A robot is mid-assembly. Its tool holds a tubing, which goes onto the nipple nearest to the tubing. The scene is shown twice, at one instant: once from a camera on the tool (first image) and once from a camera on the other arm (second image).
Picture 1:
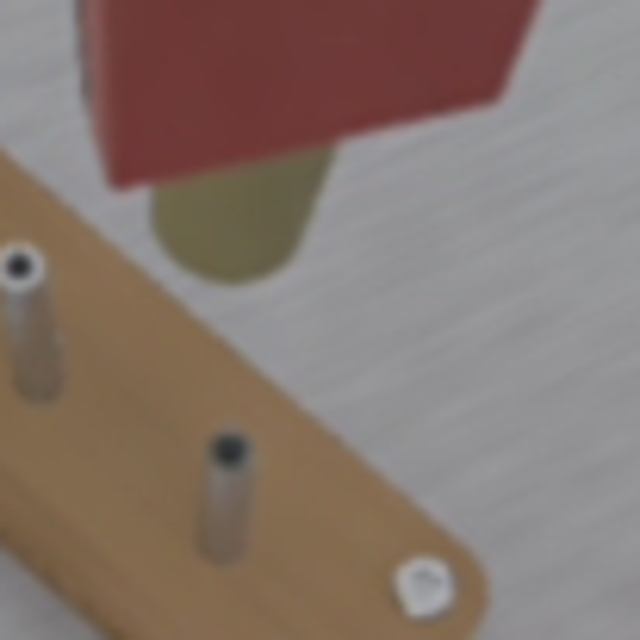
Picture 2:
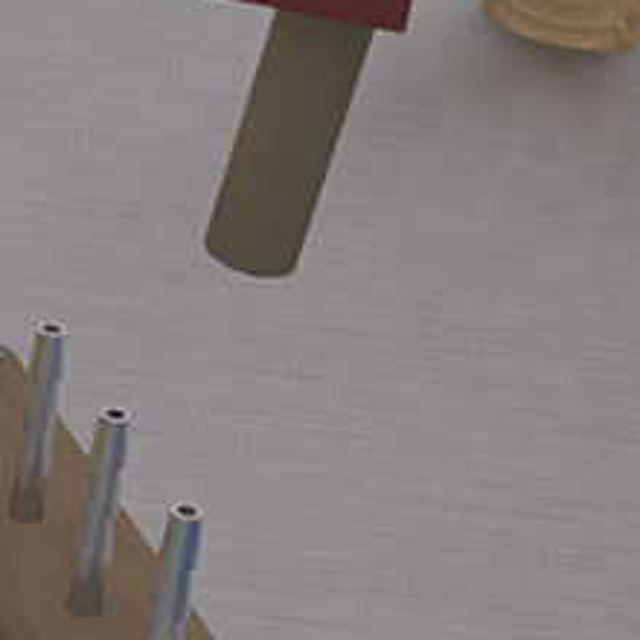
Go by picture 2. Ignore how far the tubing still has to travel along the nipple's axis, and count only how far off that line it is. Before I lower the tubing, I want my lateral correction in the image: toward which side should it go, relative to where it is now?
The left.
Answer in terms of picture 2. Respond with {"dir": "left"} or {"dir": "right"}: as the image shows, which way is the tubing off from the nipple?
{"dir": "right"}
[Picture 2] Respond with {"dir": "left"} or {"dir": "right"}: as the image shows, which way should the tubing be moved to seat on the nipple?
{"dir": "left"}
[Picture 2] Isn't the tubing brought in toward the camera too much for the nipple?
No
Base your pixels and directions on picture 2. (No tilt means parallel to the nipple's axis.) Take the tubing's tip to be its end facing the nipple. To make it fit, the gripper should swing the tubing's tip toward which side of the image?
Right
